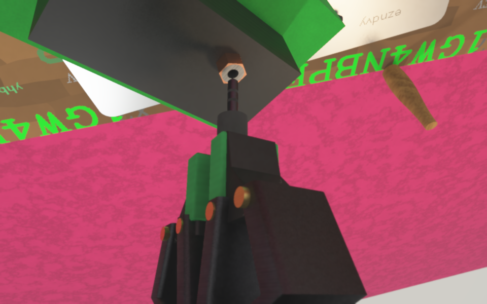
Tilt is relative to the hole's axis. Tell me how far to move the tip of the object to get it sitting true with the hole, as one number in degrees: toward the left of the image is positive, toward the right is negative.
15°

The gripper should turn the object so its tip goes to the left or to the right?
So the tip goes to the left.

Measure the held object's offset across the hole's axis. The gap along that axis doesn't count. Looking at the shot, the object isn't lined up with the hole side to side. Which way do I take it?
Right

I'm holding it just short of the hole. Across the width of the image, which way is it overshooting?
To the left.

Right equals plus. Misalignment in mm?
-0.7 mm

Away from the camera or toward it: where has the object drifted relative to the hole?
Toward it

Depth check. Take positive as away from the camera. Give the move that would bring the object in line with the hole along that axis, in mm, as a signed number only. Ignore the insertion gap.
+1.0

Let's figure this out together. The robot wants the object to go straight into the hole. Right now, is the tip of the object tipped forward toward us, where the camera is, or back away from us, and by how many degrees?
Forward toward us, 13 degrees.

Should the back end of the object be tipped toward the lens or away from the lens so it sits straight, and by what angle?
Toward the lens, 13°
